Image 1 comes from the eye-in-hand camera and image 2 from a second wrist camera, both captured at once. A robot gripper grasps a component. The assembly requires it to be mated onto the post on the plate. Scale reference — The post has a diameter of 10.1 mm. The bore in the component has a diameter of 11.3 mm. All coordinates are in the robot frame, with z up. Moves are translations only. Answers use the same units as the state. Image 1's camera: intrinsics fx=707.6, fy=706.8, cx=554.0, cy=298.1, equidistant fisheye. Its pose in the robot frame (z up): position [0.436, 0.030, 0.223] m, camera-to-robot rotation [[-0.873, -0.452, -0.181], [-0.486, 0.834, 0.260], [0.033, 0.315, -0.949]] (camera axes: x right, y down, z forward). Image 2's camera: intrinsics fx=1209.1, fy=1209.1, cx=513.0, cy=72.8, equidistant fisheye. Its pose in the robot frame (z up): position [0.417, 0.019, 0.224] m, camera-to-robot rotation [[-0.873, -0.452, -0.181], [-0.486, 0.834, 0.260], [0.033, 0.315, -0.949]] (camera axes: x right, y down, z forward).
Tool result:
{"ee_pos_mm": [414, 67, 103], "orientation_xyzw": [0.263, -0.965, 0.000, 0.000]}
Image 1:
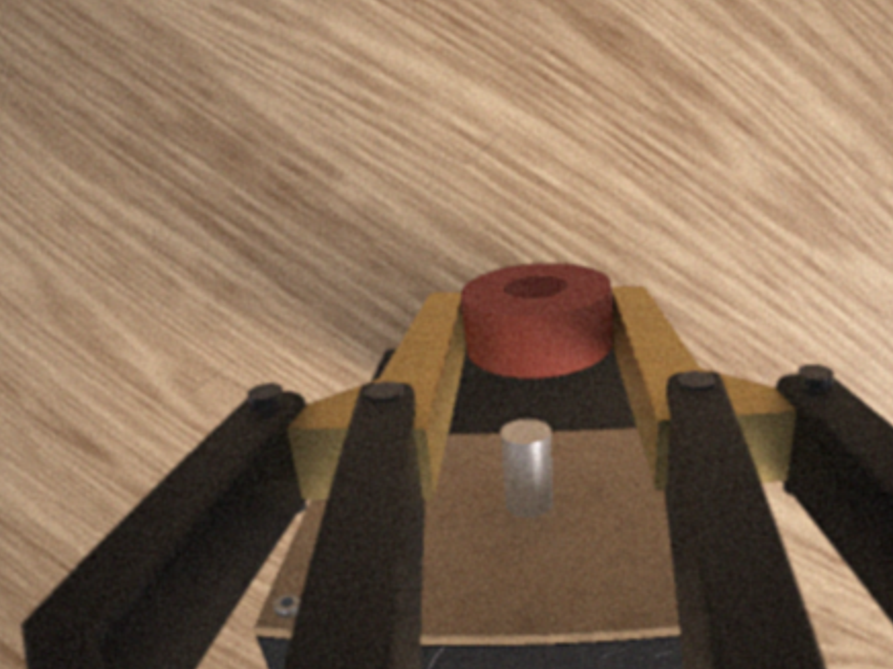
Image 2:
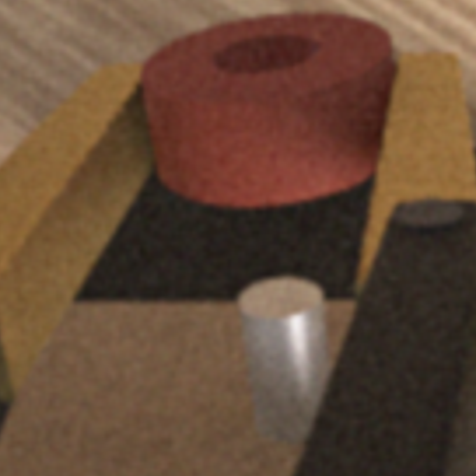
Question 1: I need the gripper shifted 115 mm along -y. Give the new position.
[414, -48, 103]

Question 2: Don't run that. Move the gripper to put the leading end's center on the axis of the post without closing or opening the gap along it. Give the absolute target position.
[417, 69, 94]
